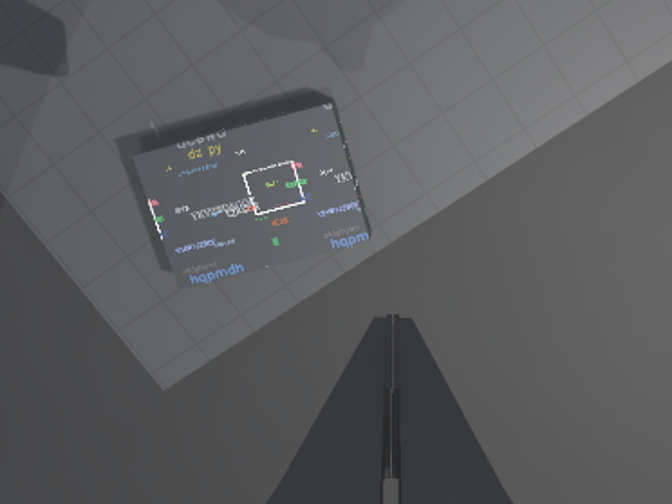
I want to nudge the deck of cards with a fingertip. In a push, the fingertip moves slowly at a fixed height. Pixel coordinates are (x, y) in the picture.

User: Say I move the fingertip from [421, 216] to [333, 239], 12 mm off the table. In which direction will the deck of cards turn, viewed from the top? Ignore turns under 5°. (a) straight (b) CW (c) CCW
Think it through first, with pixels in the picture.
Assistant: In the picture, it goes mostly left.
The center of mass is at [256, 194].
The push's line passes below the center of mass.
Pushing left, below the center of mass, turns it clockwise.
Answer: b
